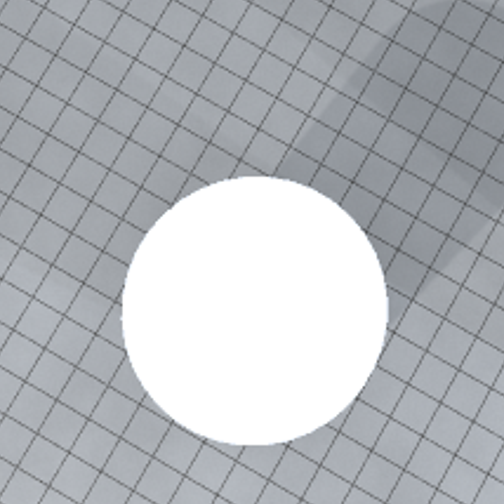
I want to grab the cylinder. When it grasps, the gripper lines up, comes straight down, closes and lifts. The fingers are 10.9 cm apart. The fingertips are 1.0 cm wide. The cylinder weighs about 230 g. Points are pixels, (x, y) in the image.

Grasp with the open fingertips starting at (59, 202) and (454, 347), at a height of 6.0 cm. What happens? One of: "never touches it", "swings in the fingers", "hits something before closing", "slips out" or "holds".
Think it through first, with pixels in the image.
Way in: clear.
The fingers overlap it by 3.6 cm from their tips.
Width at the pads: 5.7 cm
Once gripped, the pads press on it head-on.
Weight: about 230 g
Center of mass: (277, 299), 0.5 cm horizontally from the middle of where it's gripped
The pads can hold that.
Answer: holds
